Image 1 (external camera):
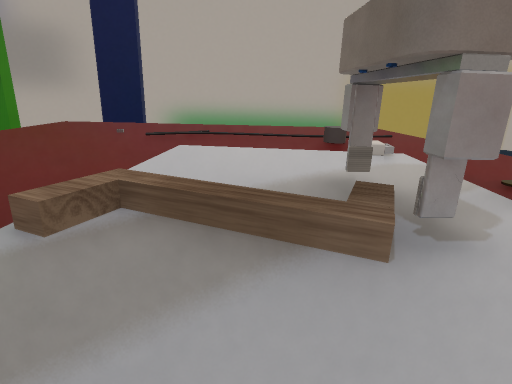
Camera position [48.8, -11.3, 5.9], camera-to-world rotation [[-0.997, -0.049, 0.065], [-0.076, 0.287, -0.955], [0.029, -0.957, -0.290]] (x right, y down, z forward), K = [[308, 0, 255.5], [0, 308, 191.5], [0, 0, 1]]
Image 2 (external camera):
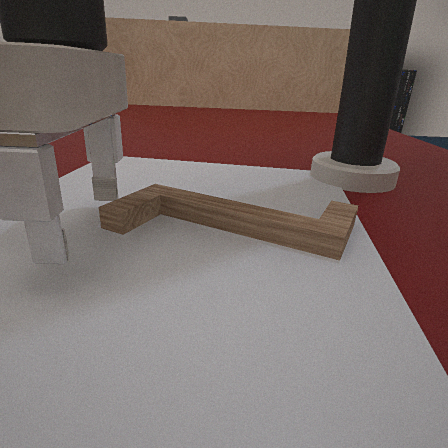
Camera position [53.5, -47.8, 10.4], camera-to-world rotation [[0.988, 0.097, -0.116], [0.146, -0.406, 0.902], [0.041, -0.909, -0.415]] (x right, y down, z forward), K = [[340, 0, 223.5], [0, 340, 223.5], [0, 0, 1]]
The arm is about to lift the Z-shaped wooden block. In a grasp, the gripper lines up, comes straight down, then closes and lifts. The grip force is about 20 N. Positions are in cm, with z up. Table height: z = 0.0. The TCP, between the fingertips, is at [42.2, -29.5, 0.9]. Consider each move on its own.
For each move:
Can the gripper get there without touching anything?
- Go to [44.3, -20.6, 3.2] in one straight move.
Yes
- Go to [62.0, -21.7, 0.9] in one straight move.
No
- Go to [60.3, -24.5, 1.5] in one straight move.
No
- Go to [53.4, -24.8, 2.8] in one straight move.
No
